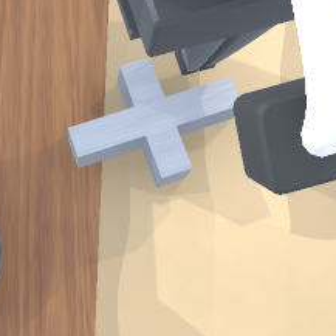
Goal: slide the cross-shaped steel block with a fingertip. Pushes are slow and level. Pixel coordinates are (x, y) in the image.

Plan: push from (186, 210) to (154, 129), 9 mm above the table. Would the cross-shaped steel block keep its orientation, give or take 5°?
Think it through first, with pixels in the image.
In the image, it goes mostly up.
The center of mass is at (152, 123).
The push's line passes through the center of mass.
Pushing up, through the center of mass, slides it with almost no turn.
Answer: Yes
